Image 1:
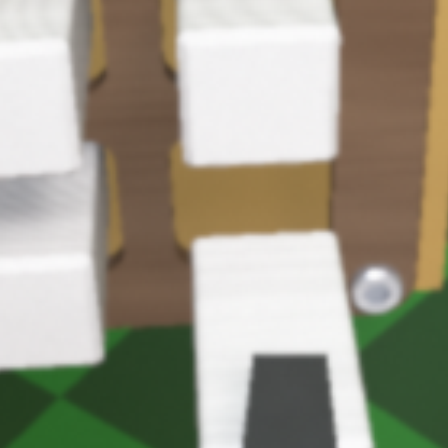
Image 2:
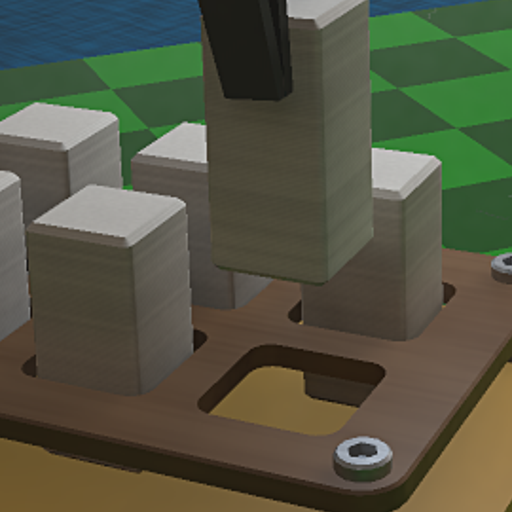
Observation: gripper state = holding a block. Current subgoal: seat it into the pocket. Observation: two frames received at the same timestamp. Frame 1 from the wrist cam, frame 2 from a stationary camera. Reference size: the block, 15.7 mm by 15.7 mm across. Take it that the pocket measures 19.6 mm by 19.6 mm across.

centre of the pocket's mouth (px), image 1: (252, 201)
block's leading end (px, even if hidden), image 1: (264, 286)
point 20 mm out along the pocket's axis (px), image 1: (262, 304)
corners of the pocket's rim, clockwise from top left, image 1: (168, 137), (334, 130), (331, 260), (176, 268)
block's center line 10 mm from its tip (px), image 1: (270, 345)
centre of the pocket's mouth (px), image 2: (293, 387)
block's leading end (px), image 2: (294, 256)
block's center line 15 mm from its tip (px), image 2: (290, 142)
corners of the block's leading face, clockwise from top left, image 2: (219, 269), (269, 227), (366, 243), (321, 286)
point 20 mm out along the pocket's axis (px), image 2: (288, 242)
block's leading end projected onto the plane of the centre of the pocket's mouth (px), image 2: (298, 384)
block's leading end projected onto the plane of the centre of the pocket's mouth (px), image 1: (255, 195)
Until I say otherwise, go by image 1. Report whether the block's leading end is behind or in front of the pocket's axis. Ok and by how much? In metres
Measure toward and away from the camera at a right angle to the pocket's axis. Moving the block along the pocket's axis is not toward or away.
0.0008 m in front
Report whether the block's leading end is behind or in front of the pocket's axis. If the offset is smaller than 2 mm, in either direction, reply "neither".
neither
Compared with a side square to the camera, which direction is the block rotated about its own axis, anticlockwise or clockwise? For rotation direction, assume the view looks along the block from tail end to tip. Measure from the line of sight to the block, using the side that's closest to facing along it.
clockwise
